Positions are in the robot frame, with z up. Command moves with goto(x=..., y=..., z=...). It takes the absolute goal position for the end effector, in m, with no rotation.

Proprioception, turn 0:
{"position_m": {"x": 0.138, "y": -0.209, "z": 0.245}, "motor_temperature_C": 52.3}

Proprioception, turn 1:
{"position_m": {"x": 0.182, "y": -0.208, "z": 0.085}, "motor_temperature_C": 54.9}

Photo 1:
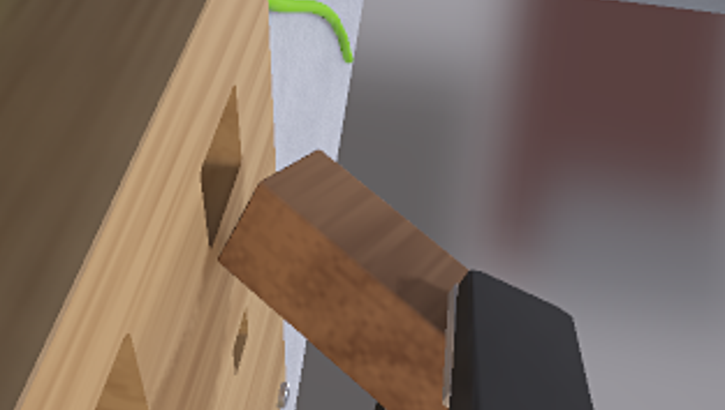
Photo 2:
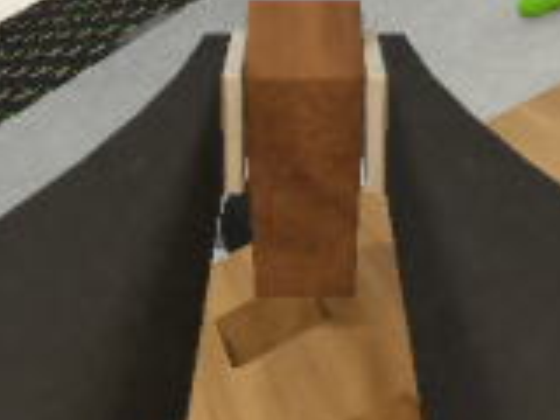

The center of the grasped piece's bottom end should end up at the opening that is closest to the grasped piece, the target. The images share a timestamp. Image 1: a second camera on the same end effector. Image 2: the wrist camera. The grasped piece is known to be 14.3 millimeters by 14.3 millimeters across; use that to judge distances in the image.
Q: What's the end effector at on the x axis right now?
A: 0.182 m
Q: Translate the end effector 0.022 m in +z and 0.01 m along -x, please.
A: goto(x=0.172, y=-0.208, z=0.107)
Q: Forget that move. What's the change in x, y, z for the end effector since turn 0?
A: {"x": 0.044, "y": 0.001, "z": -0.160}
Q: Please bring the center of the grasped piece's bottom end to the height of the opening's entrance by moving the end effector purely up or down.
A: goto(x=0.182, y=-0.208, z=0.080)
